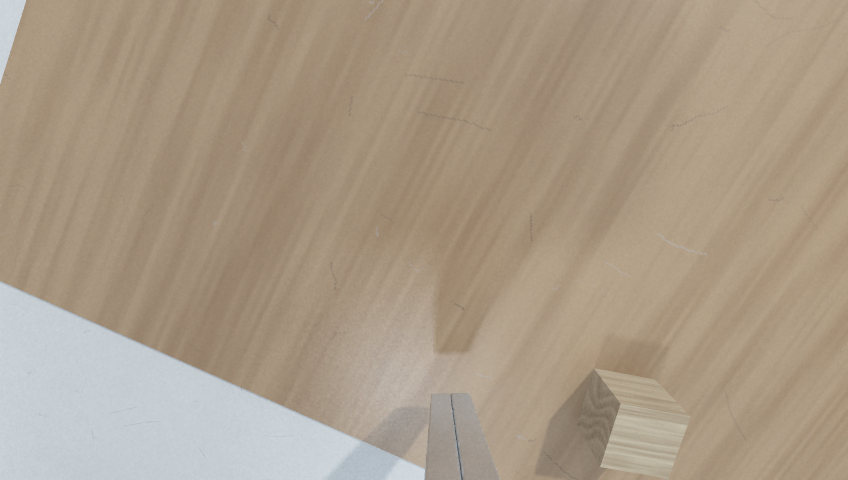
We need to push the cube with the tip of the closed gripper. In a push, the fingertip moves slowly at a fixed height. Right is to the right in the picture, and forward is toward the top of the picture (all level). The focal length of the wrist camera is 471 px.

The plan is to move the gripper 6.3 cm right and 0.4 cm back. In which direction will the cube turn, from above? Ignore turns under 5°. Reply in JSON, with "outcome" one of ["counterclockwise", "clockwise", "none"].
{"outcome": "clockwise"}

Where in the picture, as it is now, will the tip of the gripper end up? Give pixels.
[635, 408]

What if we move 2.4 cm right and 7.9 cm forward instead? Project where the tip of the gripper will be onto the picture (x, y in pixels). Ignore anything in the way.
[535, 160]

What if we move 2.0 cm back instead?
[449, 452]

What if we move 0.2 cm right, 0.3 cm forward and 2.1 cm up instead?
[460, 429]
